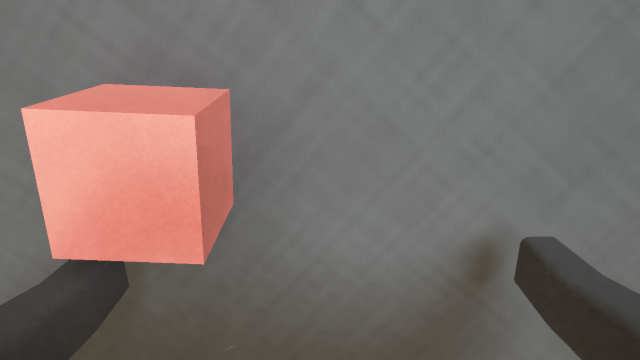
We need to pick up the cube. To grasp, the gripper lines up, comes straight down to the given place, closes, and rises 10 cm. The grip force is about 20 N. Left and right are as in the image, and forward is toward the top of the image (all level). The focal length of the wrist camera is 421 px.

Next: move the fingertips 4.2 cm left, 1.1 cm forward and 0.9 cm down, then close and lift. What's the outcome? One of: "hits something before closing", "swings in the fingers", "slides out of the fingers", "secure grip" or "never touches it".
secure grip

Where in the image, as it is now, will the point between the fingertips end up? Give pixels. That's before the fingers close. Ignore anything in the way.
(169, 212)
